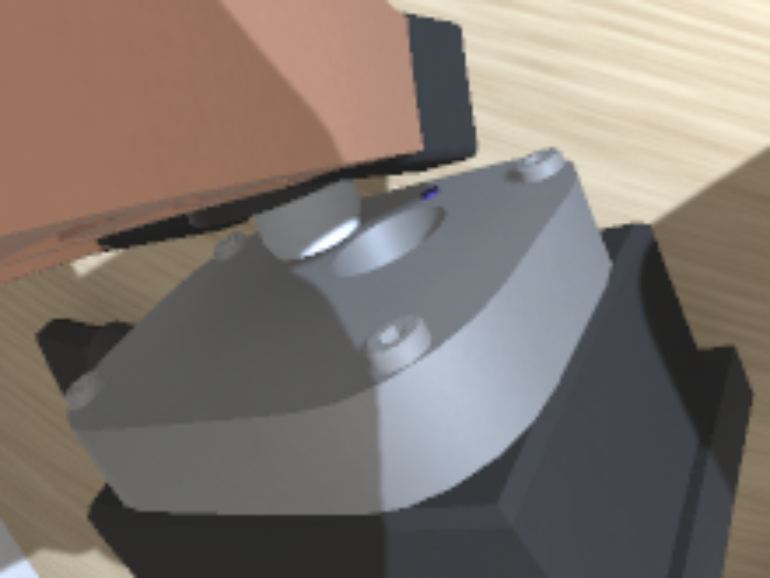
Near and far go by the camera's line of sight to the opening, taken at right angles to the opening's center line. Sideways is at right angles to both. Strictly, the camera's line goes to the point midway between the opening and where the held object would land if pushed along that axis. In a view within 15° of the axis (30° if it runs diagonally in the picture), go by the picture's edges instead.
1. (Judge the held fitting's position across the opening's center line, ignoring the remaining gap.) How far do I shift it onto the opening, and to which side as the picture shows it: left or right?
6 mm to the right

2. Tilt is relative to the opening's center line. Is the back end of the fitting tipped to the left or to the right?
right

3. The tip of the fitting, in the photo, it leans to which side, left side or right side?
left

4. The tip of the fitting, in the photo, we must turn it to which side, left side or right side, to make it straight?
right
